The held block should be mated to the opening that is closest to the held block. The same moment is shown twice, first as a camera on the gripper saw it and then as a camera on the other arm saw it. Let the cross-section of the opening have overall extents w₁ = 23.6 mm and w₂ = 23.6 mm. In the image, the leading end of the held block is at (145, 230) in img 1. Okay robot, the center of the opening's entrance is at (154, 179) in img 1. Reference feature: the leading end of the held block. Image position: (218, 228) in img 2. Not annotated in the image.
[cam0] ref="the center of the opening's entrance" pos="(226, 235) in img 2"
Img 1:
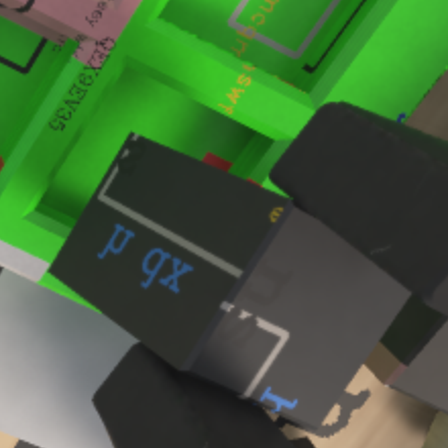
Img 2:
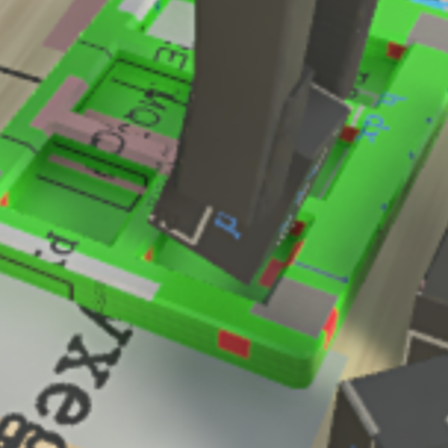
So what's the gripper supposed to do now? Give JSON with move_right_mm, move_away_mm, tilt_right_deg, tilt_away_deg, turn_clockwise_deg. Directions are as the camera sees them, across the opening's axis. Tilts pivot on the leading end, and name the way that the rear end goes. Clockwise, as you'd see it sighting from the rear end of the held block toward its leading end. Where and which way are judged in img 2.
{"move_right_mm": 1.6, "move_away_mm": 5.3, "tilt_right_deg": -16, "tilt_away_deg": -5, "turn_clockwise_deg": -2}
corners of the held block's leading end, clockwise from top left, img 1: (129, 135), (239, 194), (160, 318), (50, 267)
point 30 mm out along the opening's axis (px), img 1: (228, 268)
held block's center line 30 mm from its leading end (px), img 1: (300, 319)
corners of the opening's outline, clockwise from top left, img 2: (193, 176), (307, 217), (261, 298), (143, 253)
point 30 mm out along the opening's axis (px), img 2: (239, 113)
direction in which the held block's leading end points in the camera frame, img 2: [-0.30, 0.80, 0.51]
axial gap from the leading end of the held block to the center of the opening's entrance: 7 mm
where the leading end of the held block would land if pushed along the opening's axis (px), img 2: (215, 254)
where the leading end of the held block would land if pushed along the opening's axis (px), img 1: (132, 212)
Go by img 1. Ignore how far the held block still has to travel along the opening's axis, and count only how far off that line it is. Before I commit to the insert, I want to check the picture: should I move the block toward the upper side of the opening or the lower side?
Move it toward the upper side in the picture.
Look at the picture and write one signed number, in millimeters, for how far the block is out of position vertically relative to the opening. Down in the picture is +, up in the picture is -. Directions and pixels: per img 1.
+5 mm
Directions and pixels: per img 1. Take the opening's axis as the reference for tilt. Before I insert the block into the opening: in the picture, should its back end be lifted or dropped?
Dropped
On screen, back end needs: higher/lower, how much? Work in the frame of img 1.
Lower, 3°
